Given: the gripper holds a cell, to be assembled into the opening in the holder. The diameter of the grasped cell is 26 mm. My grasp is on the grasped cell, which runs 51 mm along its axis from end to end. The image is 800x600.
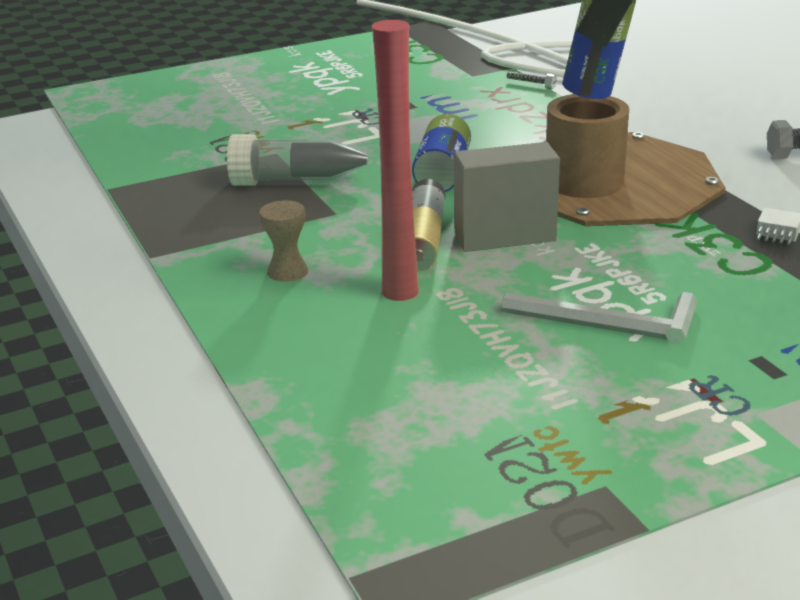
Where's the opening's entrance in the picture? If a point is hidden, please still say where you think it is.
(588, 107)

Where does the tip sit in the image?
(586, 88)

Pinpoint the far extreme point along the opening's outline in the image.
(588, 97)

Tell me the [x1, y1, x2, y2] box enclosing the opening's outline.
[560, 97, 616, 118]

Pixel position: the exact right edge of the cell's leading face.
(611, 93)

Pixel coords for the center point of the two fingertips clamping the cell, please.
(595, 27)

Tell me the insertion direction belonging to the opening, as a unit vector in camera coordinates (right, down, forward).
[0.03, 0.86, 0.51]

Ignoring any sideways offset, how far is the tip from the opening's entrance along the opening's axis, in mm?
10.1 mm

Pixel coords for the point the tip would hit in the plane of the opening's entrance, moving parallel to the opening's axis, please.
(585, 107)

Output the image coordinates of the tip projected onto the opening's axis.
(589, 89)

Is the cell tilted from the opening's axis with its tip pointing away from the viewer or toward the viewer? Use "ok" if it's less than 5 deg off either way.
ok

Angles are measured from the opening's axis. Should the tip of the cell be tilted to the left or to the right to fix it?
The tip should be tilted to the right.
